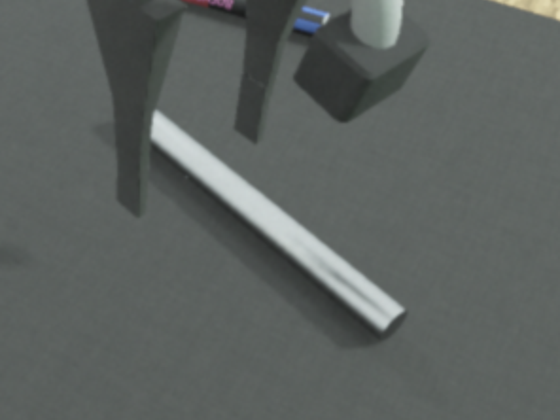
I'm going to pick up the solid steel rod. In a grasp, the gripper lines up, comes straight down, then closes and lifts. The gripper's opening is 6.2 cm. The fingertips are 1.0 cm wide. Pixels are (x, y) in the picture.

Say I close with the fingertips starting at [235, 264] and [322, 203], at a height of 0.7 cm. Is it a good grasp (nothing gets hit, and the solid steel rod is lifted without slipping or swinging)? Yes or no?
Yes
